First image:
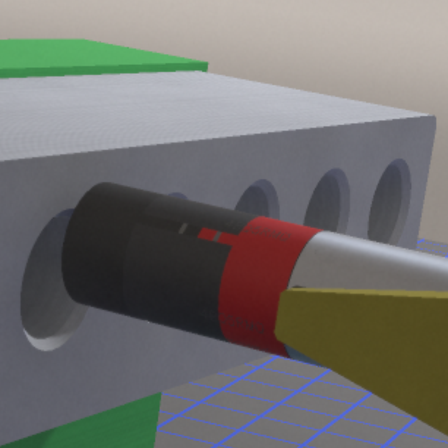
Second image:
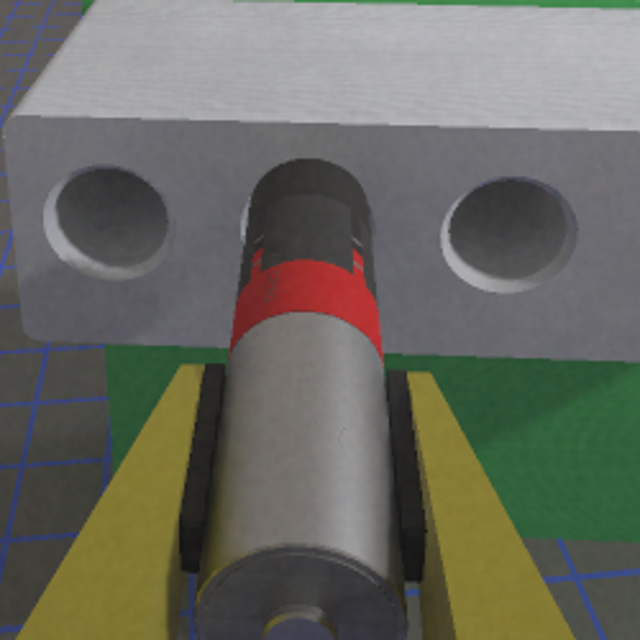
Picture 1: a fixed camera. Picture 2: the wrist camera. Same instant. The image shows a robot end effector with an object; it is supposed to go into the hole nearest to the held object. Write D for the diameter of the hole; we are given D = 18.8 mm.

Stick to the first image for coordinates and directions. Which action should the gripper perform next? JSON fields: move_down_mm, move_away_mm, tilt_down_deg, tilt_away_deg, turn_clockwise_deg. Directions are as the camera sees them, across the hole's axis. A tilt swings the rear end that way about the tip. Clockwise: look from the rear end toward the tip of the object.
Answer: {"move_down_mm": 6.4, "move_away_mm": 1.4, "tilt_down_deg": 0, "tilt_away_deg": 0, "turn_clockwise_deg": 0}
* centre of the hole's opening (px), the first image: (60, 279)
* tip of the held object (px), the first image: (93, 242)
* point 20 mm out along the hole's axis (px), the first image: (178, 309)
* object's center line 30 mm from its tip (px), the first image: (276, 287)
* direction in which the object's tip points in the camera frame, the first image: [-0.86, -0.22, 0.47]
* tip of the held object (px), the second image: (308, 209)
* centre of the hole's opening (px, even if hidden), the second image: (307, 230)
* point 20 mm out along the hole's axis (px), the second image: (305, 311)
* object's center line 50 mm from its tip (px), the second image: (303, 480)
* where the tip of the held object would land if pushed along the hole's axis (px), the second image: (309, 194)
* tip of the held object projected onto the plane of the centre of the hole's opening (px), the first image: (66, 236)
